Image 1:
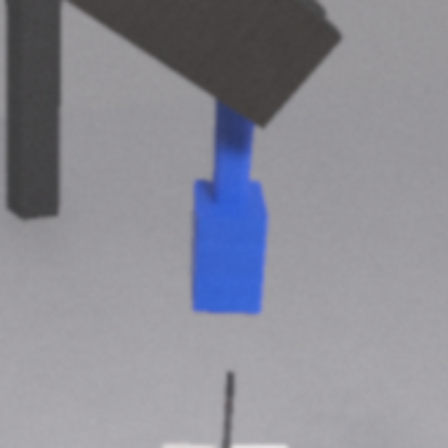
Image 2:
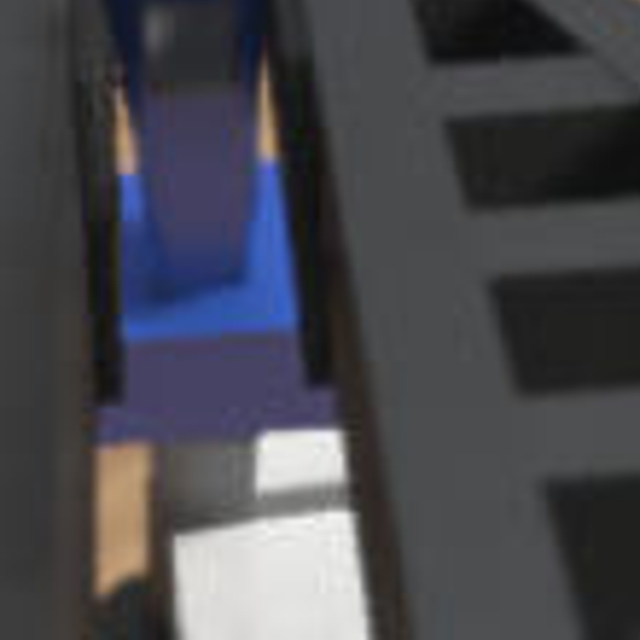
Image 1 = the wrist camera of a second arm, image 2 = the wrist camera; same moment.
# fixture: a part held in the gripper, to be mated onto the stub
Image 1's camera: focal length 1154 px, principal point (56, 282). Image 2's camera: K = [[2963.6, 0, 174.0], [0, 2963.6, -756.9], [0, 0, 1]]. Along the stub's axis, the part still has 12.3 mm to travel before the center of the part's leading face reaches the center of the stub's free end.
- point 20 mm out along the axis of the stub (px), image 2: (216, 254)
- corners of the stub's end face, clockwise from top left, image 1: (226, 371), (234, 371), (234, 396), (226, 395)
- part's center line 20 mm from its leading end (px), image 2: (197, 154)

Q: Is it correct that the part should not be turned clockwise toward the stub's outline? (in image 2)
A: No

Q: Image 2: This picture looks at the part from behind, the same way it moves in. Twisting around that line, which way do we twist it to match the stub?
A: Clockwise.
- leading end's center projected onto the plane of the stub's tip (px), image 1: (218, 383)
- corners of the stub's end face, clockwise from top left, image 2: (148, 426), (260, 426), (260, 445), (148, 445)
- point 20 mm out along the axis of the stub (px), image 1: (240, 231)
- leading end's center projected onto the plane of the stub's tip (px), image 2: (205, 464)
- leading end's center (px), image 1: (224, 291)
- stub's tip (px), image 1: (230, 383)
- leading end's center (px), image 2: (212, 358)
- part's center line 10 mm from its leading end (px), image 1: (228, 209)

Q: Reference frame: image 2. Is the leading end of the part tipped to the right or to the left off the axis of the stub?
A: right

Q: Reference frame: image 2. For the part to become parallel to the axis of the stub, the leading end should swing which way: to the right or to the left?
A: left

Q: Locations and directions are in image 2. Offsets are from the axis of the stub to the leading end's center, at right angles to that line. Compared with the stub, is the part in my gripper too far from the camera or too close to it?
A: It's too close to the camera.

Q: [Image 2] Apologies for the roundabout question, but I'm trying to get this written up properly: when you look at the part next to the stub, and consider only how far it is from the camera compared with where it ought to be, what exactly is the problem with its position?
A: It's too close to the camera
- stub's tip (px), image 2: (204, 435)
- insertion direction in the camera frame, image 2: [-0.02, 0.69, 0.72]

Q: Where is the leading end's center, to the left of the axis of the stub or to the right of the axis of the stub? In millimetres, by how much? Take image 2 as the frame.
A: 0.1 mm right
